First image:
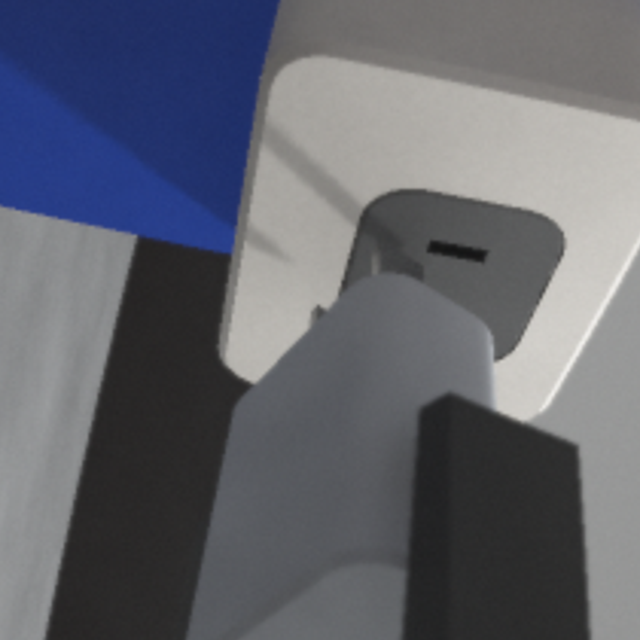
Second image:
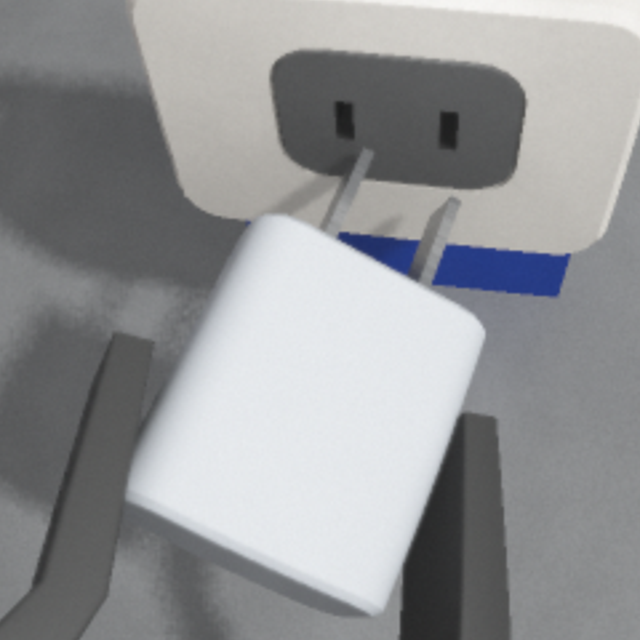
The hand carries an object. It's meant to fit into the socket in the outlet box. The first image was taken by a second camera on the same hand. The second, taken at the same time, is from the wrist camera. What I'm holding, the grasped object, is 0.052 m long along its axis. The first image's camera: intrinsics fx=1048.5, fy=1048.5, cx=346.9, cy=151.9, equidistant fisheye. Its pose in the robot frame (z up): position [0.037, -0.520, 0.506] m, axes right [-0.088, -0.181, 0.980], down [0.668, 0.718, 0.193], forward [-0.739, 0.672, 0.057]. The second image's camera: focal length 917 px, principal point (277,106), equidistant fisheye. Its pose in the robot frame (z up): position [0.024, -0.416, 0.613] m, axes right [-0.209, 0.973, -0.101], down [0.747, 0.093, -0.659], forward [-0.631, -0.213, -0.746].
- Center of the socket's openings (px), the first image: (444,285)
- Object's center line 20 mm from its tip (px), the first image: (356,404)
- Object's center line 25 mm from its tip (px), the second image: (332,351)
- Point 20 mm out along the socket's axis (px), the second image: (371,266)
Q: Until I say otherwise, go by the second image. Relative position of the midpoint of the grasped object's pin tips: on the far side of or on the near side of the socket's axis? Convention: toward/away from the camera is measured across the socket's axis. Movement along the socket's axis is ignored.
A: Far side
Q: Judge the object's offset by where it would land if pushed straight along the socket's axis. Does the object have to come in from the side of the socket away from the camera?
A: Yes
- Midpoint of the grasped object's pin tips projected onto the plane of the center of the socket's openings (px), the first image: (367,277)
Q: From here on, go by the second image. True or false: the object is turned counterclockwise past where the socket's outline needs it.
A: False
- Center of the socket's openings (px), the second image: (396,126)
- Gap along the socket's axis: 1.6 mm
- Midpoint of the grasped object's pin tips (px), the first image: (366,287)
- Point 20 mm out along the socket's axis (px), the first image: (439,423)
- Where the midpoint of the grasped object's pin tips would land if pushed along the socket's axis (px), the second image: (405,173)
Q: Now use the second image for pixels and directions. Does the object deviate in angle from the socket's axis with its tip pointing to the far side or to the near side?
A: Near side
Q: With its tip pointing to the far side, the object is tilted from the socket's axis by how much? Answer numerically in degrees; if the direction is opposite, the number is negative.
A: -2
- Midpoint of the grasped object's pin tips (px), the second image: (403,183)
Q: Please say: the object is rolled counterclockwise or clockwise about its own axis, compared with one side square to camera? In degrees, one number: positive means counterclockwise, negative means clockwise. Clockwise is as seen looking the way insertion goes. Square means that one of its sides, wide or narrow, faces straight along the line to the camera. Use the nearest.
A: -12
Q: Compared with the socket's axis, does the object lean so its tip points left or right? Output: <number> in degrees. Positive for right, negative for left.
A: 11
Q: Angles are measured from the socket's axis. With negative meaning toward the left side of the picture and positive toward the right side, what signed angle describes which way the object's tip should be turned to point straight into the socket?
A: -11°
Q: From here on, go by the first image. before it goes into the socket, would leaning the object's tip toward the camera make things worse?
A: no
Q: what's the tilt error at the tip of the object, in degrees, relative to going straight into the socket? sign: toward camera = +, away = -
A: -11°
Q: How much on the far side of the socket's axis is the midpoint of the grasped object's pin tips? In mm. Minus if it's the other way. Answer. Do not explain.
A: -0.5
